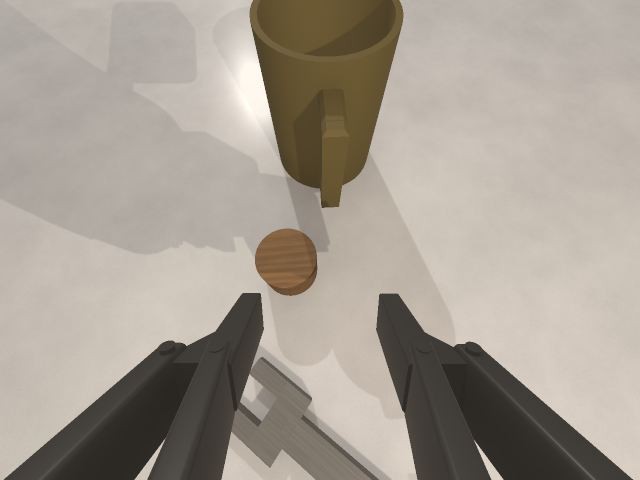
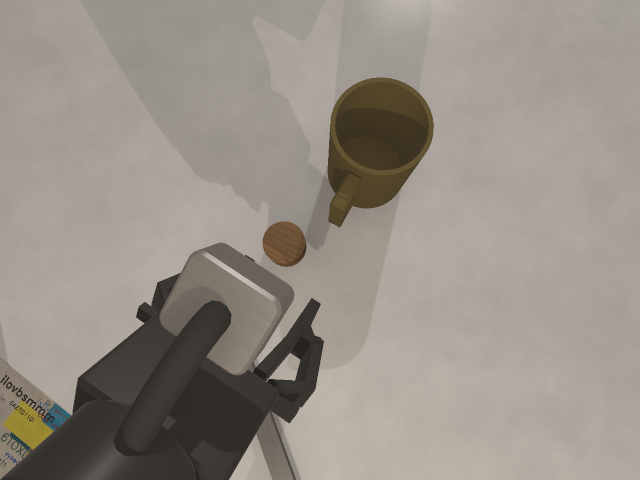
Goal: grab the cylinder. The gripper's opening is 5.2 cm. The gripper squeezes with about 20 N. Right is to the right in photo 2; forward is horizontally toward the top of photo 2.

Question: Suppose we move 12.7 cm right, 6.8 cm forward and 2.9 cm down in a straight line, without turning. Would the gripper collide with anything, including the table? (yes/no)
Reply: yes
